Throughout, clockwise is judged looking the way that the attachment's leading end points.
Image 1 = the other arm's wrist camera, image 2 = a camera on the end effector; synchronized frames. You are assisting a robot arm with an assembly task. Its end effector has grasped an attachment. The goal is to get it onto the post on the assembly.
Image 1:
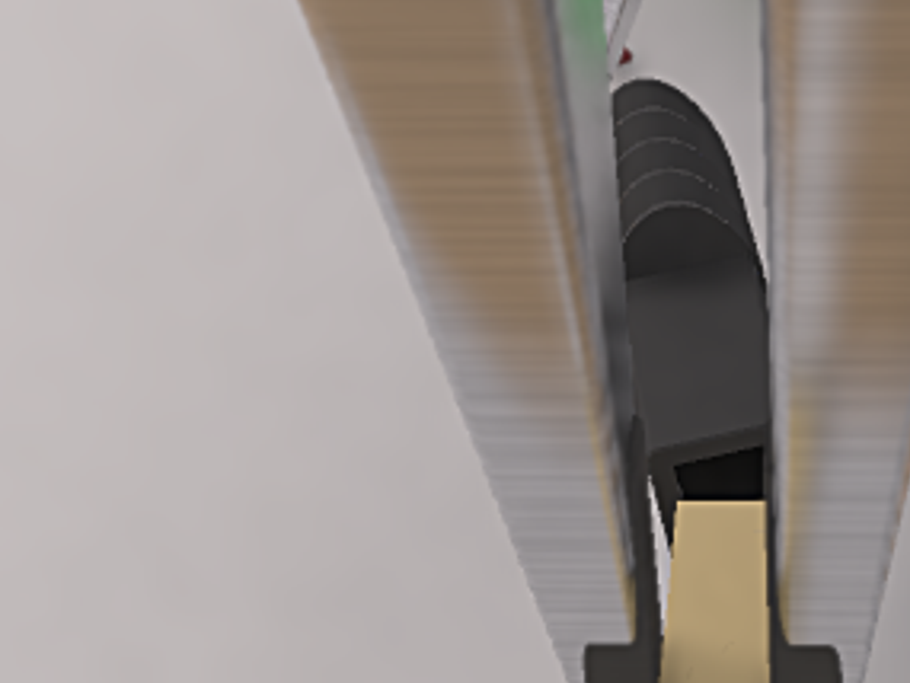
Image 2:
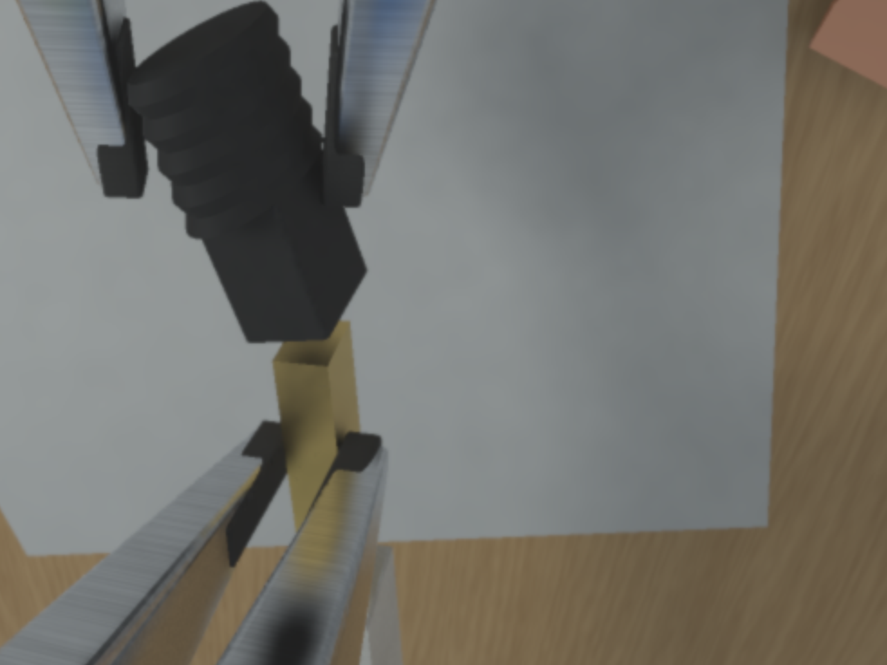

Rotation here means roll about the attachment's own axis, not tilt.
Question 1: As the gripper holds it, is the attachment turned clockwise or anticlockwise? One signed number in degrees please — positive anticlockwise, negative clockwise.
-23
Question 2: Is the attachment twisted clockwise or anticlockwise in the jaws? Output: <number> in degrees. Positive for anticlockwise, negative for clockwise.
-23
